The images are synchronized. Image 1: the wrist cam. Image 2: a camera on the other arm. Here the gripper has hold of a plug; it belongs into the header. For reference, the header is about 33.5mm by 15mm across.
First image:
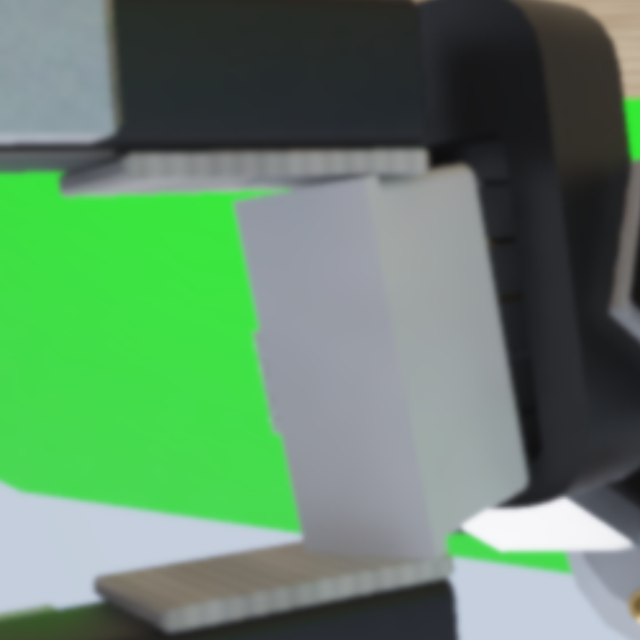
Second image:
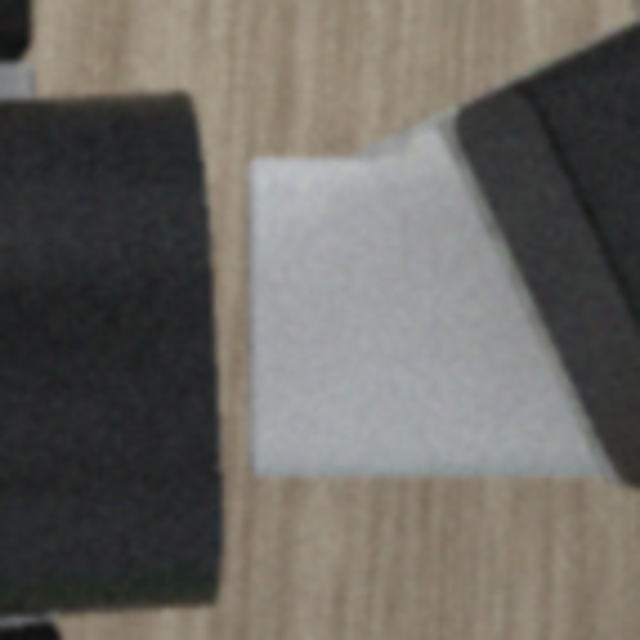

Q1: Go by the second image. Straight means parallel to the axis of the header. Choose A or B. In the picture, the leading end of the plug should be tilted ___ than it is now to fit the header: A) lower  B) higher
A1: A
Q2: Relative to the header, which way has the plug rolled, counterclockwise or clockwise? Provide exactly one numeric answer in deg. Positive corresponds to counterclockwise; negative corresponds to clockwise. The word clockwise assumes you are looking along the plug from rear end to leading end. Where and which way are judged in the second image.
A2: -1
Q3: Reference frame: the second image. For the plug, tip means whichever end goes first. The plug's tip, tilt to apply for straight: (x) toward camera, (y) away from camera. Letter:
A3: x
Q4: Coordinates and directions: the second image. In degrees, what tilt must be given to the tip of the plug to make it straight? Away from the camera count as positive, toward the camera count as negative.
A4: -7°
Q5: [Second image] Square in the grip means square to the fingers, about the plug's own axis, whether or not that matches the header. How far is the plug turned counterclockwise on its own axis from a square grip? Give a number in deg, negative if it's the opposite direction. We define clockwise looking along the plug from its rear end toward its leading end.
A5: +3
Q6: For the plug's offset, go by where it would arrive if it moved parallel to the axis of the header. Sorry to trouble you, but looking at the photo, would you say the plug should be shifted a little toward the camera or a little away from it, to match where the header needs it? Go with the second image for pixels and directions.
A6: away
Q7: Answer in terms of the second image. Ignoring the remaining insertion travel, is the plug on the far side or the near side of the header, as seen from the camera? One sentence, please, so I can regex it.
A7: It is on the near side.
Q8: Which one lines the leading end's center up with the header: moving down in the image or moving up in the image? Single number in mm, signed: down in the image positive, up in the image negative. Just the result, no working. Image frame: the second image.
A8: +0.3
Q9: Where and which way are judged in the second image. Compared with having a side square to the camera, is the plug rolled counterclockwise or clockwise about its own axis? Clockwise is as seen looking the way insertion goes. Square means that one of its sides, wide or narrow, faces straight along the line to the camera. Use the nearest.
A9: counterclockwise
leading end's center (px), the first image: [441, 335]
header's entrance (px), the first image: [462, 304]
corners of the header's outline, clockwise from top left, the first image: [383, 155], [501, 128], [544, 461], [425, 467]
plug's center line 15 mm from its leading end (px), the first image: [357, 369]
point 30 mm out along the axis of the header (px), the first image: [266, 330]
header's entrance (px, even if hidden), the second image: [171, 318]
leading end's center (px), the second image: [247, 307]
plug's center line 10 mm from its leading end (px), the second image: [442, 306]
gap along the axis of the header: 3.7 mm
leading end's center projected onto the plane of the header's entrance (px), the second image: [176, 311]
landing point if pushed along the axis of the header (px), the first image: [461, 332]
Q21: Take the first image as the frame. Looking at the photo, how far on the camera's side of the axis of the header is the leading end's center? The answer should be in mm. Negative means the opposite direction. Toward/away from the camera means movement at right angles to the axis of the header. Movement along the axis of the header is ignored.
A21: -0.5
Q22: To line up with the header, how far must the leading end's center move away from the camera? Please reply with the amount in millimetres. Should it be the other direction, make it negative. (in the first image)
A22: -0.5
